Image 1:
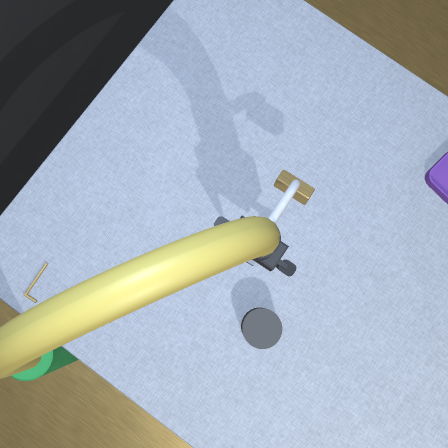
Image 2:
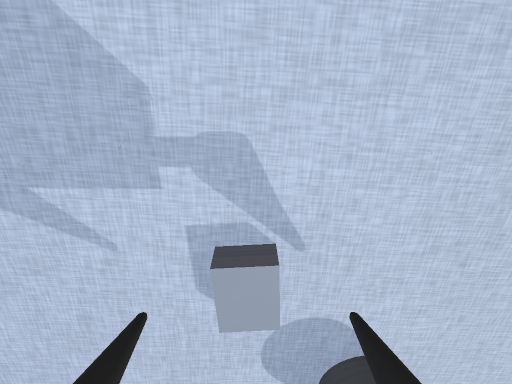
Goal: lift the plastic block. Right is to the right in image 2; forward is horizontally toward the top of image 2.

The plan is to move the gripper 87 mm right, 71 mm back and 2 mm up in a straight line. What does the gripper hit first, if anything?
Nothing
